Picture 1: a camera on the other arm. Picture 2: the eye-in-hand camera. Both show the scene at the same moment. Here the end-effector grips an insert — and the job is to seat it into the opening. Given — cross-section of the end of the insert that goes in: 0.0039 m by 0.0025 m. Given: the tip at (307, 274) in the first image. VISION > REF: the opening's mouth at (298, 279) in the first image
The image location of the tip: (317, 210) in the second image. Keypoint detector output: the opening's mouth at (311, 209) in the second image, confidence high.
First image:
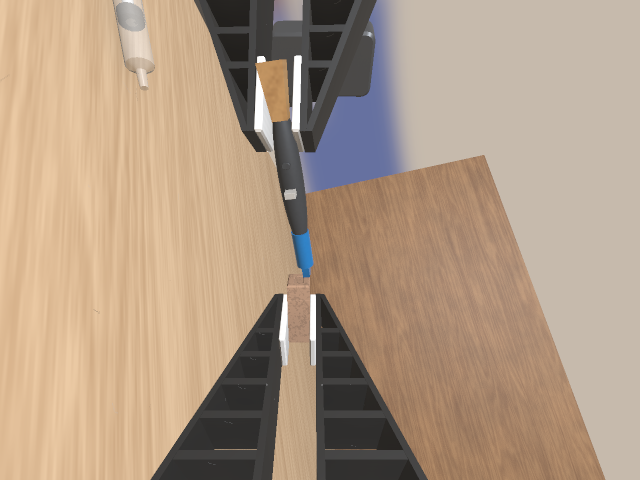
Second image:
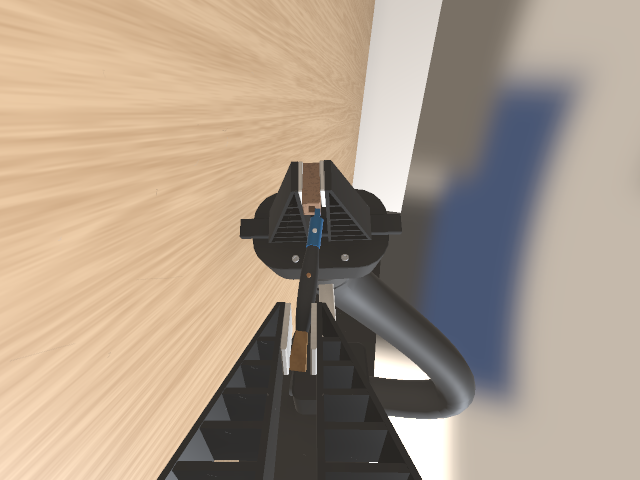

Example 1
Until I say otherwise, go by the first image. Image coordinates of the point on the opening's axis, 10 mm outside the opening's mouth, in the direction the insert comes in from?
(298, 254)
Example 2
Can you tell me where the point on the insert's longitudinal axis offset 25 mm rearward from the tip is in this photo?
(296, 210)
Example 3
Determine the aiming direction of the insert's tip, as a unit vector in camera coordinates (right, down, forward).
[0.12, 0.86, 0.50]
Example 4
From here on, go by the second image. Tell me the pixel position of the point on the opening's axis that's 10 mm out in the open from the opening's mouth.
(311, 228)
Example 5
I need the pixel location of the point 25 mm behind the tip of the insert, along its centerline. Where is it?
(310, 264)
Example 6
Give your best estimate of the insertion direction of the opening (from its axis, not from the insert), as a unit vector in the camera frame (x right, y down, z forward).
[0.01, -0.87, 0.50]
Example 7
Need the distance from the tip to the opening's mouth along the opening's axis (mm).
1.5
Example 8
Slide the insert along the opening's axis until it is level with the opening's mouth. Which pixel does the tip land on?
(317, 207)
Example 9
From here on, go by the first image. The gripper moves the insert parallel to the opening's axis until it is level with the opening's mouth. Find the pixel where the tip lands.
(307, 278)
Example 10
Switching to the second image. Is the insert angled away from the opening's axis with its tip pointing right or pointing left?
right
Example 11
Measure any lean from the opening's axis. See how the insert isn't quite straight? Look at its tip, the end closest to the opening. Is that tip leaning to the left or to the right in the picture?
Right
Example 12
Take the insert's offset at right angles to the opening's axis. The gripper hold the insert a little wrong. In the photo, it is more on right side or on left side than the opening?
Right side
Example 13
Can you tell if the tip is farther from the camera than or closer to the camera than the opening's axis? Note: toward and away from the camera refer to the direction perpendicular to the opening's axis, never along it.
closer
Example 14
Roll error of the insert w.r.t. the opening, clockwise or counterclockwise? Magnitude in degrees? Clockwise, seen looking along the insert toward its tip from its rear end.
Can't tell exactly from this view: somewhere between 29° clockwise and 14° counterclockwise. A closer look or another angle would help.
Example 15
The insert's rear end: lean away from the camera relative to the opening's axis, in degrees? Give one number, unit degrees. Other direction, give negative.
9
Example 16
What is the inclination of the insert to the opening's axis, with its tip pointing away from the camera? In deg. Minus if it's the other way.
-9
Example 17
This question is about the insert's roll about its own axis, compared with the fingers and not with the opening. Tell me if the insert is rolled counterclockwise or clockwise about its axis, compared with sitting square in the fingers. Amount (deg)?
Can't tell exactly from this view: somewhere between 35° clockwise and 8° counterclockwise. I'd look again from closer, or from another side.
